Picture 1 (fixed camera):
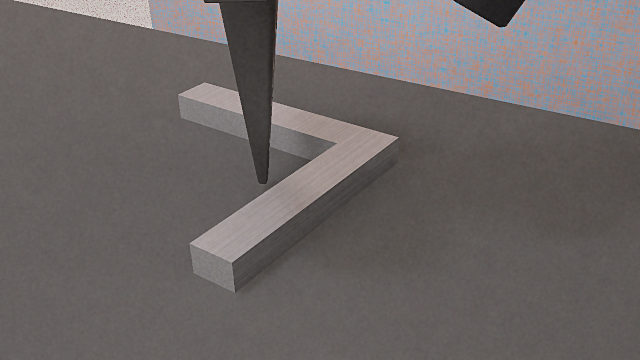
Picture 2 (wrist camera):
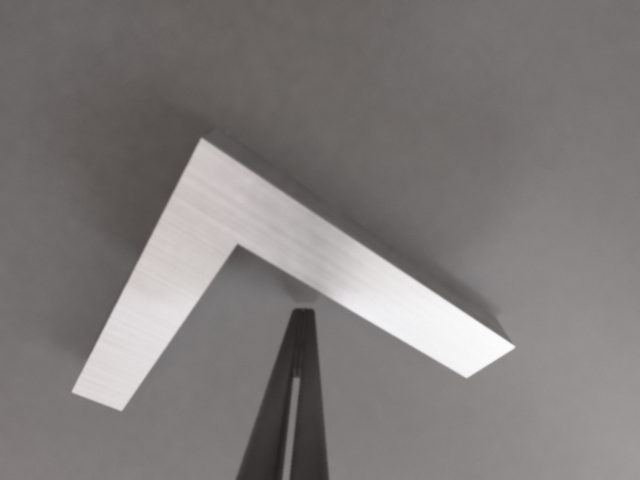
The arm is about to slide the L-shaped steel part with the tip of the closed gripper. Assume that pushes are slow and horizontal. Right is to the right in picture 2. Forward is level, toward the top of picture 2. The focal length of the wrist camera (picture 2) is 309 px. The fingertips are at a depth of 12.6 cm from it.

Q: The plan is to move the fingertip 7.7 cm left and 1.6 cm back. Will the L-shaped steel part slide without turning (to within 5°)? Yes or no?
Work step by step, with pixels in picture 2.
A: The push goes from (304, 311) to (129, 334).
In picture 2, it goes mostly left.
The center of mass is at (254, 294). Projected to the push's height, it's at (255, 290).
The push's line passes below the center of mass.
Pushing left, below the center of mass, turns it clockwise.
Answer: No
